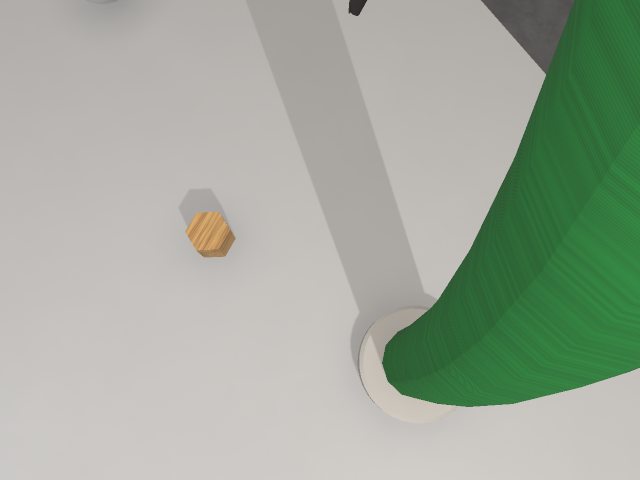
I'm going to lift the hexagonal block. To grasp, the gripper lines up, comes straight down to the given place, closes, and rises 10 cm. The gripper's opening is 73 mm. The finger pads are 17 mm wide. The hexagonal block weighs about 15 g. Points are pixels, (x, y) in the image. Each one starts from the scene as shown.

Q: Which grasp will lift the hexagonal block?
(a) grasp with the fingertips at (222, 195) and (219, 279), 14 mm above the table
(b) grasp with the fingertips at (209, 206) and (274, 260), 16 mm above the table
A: (a)

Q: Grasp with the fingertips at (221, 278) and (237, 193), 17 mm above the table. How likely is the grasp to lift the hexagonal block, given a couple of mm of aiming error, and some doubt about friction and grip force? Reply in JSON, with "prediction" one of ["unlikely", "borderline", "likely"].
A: {"prediction": "borderline"}

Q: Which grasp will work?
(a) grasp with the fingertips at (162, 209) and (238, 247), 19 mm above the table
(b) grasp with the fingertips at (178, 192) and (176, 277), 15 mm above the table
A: (a)

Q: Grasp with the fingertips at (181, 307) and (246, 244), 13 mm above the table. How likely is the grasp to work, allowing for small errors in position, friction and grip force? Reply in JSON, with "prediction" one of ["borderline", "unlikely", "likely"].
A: {"prediction": "unlikely"}

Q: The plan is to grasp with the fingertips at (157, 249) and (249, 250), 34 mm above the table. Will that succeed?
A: No.

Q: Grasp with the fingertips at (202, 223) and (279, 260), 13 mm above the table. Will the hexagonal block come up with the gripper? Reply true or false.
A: false
